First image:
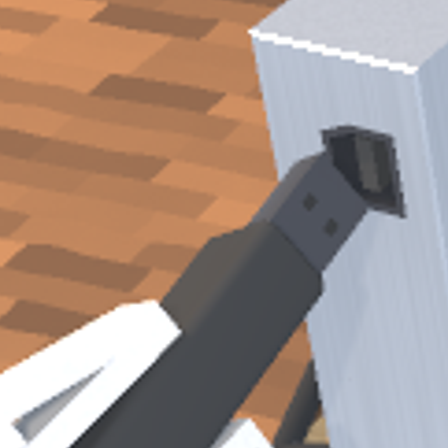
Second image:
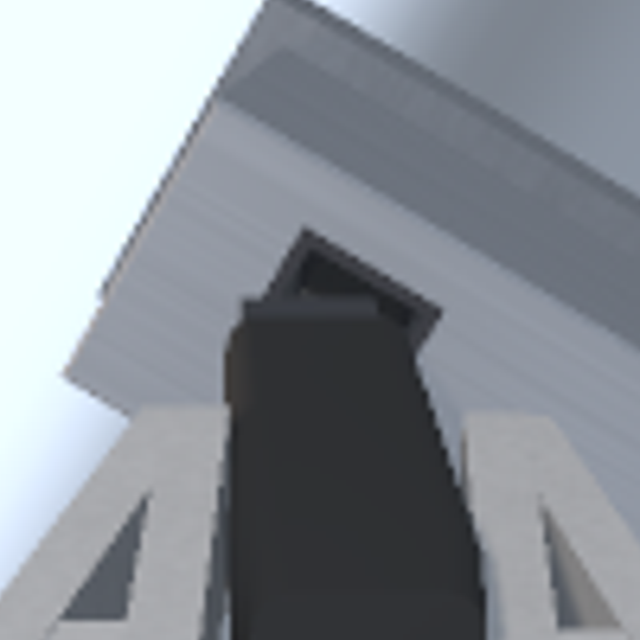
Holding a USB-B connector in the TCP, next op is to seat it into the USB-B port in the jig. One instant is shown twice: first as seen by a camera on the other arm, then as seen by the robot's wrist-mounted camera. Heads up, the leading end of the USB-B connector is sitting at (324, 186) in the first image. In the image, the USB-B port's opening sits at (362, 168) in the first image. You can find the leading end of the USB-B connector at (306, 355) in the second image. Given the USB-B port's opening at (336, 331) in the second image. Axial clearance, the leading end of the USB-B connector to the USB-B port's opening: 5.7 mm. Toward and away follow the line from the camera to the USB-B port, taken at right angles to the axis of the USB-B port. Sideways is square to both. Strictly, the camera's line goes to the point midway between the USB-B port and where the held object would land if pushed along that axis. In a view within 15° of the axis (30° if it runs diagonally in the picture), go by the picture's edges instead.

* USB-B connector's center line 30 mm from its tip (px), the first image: (178, 382)
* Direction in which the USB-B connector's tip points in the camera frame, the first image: [0.41, -0.69, 0.60]
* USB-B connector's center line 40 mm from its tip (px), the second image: (347, 600)
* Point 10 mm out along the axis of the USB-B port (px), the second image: (315, 372)
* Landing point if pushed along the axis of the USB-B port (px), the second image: (318, 332)
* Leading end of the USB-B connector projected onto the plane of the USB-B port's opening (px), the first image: (356, 159)
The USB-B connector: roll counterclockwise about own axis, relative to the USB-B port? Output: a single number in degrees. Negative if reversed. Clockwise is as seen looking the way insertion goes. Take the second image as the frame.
29
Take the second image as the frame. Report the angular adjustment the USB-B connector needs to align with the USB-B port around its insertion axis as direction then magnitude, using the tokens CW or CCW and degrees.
CW 29
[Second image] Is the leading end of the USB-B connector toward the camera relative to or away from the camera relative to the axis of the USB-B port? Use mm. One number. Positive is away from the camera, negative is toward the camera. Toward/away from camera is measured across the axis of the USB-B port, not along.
0.6
